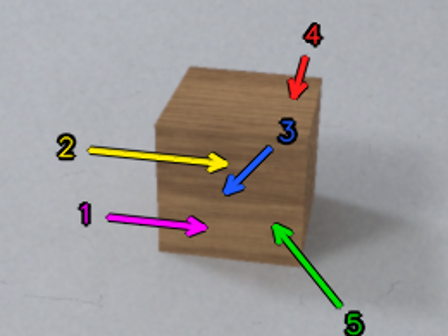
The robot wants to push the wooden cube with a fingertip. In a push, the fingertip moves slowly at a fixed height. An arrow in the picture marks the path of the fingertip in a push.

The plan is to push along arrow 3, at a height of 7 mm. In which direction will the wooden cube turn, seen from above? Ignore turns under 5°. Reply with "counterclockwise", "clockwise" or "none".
counterclockwise
